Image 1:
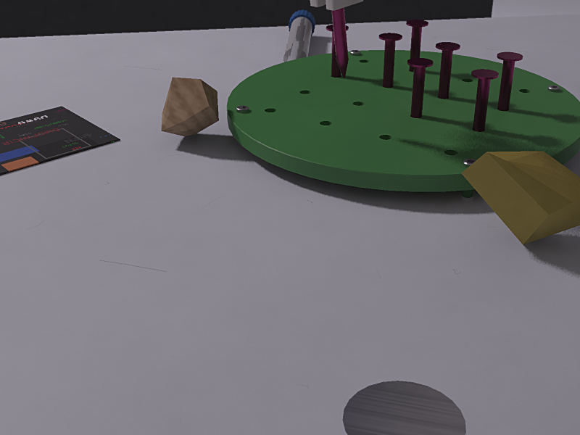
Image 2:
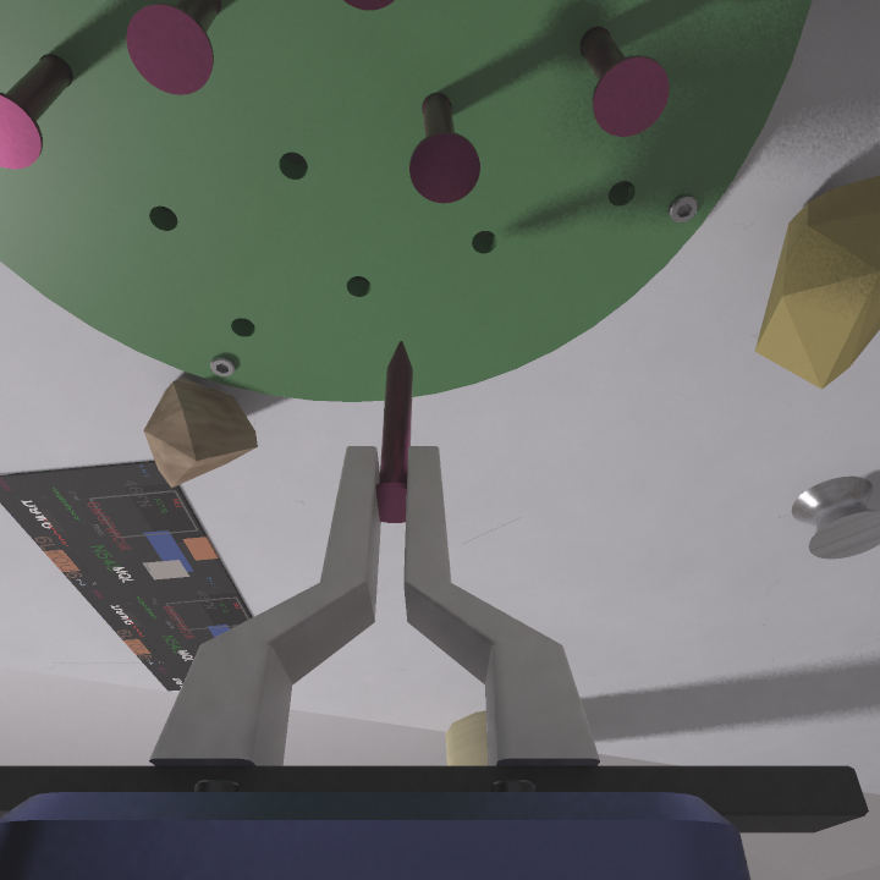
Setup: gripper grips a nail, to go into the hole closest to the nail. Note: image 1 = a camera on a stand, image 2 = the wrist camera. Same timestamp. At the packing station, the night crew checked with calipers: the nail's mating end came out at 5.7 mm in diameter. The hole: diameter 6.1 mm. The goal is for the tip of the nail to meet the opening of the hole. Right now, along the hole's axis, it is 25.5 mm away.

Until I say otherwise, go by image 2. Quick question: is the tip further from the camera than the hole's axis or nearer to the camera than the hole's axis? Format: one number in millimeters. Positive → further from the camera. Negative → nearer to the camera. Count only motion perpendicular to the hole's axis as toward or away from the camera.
-3
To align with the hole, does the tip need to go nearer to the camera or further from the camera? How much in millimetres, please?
Further, 3 mm
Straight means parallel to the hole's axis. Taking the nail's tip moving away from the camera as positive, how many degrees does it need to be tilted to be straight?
6°
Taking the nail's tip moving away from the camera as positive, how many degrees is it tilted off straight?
-6°
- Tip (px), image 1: (344, 77)
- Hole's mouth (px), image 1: (325, 123)
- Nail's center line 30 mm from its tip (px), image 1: (338, 14)
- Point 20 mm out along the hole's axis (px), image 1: (326, 84)
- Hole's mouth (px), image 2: (358, 286)
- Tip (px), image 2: (401, 342)
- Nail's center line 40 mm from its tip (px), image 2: (393, 494)
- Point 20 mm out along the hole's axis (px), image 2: (356, 336)
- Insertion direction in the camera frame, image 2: [-0.06, -0.73, 0.69]
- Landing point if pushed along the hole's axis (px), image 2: (399, 277)
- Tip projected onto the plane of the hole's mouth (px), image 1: (342, 128)
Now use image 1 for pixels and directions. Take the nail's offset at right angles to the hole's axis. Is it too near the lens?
Yes
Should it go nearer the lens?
No
